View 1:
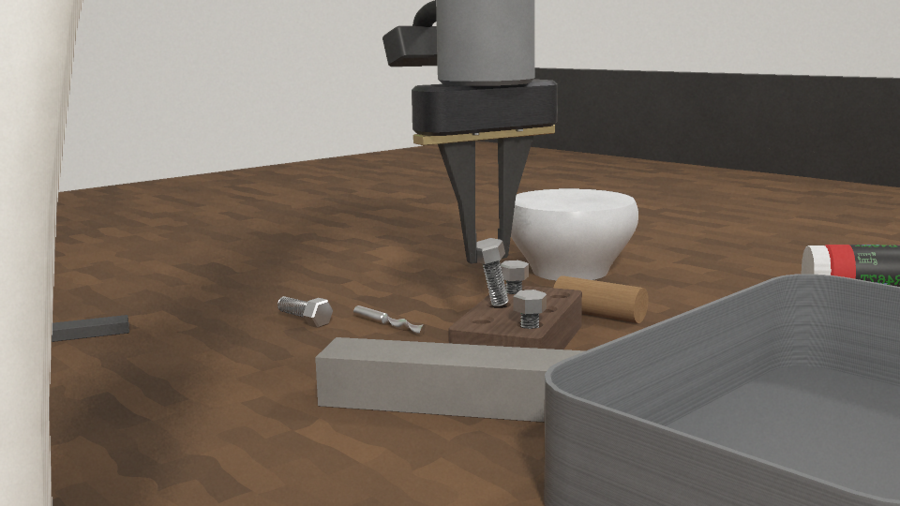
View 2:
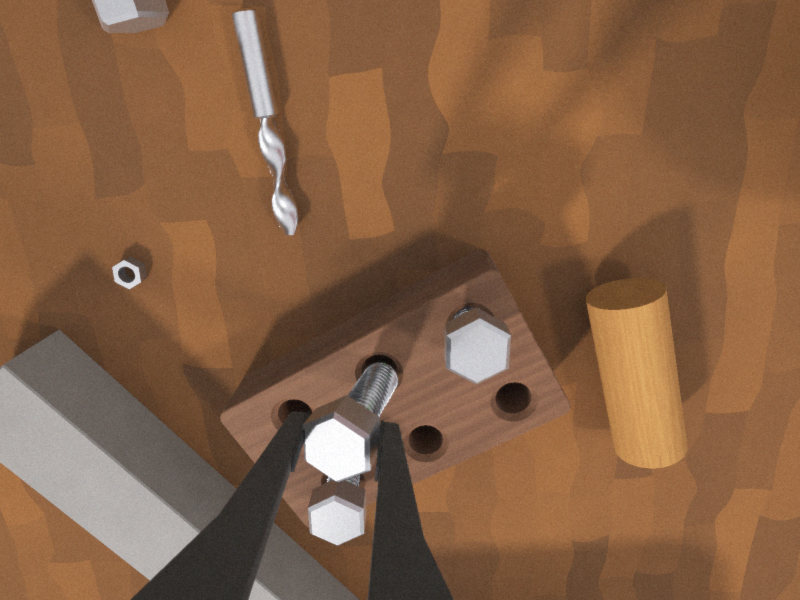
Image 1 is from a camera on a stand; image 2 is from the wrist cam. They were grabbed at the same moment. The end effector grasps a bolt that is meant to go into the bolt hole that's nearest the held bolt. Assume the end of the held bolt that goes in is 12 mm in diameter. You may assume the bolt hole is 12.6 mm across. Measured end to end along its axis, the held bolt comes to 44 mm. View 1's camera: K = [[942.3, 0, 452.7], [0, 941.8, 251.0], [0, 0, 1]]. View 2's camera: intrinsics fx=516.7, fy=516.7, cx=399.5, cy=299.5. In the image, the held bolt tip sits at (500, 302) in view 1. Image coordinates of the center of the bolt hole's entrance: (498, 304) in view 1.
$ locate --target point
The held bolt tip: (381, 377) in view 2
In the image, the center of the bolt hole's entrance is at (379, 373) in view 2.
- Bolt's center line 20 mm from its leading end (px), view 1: (494, 276)
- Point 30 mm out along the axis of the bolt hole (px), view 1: (498, 261)
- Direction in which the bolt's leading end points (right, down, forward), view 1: [0.22, 0.92, 0.34]
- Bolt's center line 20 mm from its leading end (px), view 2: (363, 406)
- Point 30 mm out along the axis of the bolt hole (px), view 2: (373, 423)
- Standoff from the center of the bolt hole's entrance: 1.4 mm
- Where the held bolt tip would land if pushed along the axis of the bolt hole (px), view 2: (381, 375)
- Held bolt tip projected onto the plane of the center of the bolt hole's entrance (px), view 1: (500, 304)
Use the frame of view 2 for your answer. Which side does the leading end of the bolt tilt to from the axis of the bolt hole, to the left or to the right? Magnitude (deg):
13 degrees right
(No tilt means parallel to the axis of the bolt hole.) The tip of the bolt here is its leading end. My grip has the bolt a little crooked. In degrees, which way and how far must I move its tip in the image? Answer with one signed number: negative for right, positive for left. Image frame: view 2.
13°
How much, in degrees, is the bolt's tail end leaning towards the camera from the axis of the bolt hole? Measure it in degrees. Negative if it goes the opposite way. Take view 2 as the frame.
1
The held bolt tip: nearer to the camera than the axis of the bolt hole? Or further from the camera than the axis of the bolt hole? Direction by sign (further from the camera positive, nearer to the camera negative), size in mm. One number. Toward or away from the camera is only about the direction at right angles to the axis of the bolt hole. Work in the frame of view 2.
0.5
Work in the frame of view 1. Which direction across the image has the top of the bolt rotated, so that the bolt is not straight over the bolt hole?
Left
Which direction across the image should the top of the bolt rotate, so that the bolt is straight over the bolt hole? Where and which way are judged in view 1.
Right
